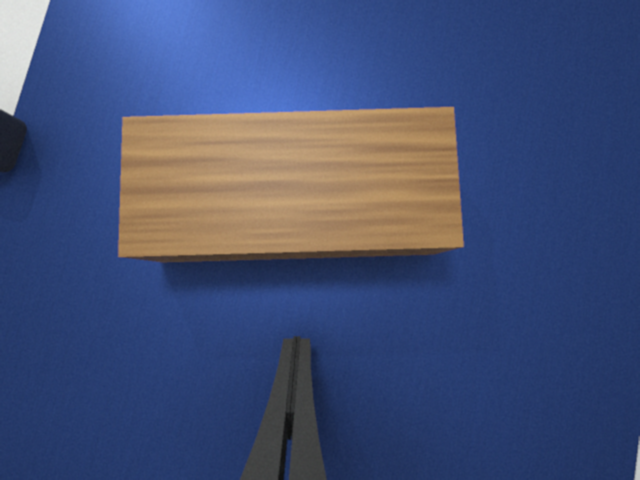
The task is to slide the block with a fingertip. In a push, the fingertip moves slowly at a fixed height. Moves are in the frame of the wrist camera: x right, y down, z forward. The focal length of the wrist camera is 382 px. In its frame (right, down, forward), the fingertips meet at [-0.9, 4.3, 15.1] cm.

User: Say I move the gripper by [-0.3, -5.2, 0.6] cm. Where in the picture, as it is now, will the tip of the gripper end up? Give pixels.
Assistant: [291, 217]

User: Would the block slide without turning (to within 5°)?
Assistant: Yes.

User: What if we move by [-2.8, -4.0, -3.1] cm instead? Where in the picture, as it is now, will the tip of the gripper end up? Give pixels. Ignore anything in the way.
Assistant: [200, 249]

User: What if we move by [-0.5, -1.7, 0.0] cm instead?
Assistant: [285, 306]

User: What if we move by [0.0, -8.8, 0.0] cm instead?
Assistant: [297, 126]
